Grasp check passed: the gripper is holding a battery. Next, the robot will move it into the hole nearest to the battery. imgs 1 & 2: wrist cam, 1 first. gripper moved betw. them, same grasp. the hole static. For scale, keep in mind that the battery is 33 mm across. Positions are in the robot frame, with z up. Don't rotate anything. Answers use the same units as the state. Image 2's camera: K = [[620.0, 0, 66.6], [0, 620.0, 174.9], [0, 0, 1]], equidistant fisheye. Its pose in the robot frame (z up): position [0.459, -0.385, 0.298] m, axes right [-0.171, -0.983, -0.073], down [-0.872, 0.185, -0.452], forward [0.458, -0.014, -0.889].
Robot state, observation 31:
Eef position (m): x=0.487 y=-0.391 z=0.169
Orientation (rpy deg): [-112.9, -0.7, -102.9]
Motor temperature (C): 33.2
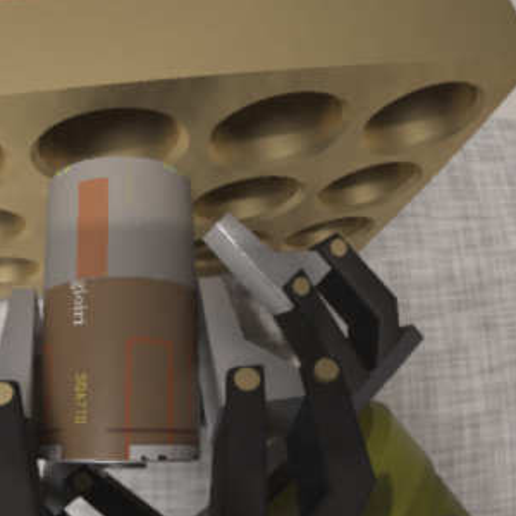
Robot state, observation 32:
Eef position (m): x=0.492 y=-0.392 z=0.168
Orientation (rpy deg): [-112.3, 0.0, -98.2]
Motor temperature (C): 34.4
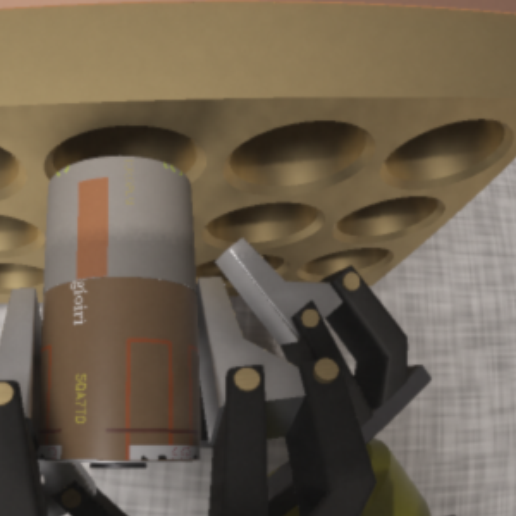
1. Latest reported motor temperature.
34.4 C

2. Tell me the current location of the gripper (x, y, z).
x=0.492 y=-0.392 z=0.168

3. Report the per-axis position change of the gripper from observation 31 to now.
x=0.005 y=-0.001 z=-0.001
